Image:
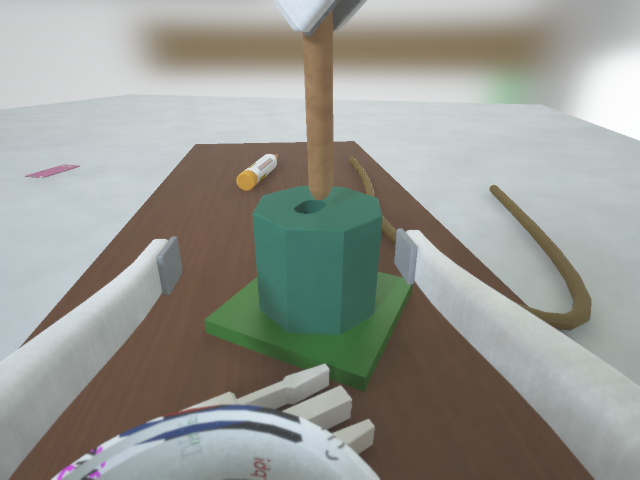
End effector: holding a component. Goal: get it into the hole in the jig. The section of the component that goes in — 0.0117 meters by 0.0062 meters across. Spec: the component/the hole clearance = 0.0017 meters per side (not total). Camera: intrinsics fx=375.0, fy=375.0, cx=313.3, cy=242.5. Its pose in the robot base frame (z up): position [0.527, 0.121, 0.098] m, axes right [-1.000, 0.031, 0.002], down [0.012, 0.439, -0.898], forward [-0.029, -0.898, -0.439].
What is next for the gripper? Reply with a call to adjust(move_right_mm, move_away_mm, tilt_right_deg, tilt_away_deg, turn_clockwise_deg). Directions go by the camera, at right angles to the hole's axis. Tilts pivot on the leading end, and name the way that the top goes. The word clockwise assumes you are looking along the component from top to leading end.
adjust(-4.1, 5.2, 2, 4, 0)
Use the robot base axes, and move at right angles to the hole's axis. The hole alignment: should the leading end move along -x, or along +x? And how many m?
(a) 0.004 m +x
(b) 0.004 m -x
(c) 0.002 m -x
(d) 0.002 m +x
a
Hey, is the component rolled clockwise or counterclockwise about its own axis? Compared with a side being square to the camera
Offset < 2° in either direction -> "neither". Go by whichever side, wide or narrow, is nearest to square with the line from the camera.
Clockwise
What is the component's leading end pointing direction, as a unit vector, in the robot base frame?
[-0.04, -0.06, -1.00]
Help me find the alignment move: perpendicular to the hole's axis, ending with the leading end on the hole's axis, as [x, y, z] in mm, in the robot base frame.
[3.9, -5.3, 0.0]
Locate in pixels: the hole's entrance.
(310,206)
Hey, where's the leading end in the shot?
(321,196)
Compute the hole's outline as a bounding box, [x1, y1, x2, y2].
[293, 199, 326, 213]
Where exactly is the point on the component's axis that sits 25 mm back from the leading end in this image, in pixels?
(320,123)
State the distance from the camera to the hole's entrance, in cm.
14.0 cm
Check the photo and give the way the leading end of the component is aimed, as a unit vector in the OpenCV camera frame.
[0.03, 0.87, 0.50]
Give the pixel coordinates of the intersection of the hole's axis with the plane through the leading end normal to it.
(310,191)
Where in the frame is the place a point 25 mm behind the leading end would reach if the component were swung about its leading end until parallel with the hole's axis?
(322,122)
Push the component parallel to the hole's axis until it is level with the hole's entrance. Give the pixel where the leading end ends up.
(321,211)
